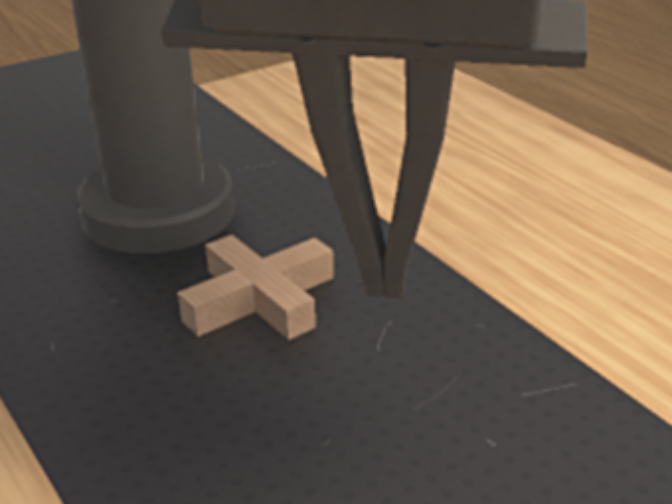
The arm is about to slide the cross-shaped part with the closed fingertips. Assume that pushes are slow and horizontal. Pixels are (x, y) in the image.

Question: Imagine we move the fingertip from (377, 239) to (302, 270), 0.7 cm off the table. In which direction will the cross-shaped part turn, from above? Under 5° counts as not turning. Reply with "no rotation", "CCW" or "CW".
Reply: no rotation
